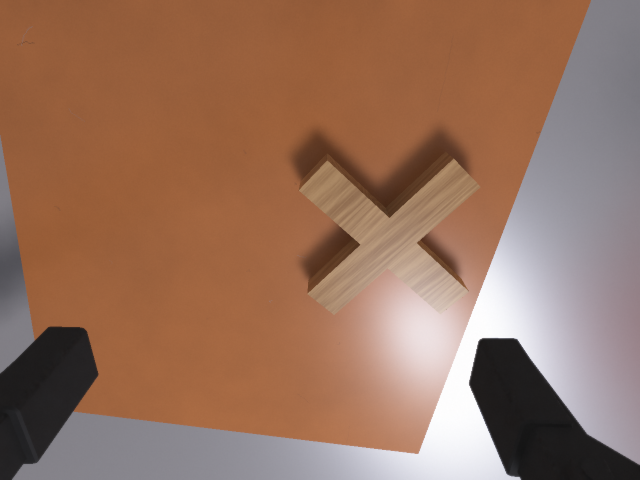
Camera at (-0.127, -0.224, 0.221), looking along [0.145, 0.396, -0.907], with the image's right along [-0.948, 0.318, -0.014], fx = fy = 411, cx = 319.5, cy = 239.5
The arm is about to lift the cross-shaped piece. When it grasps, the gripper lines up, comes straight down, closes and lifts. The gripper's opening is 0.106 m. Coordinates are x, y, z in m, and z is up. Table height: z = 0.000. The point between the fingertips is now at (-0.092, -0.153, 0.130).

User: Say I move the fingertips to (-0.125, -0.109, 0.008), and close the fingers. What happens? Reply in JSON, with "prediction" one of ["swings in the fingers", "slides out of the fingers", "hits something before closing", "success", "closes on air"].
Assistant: {"prediction": "success"}
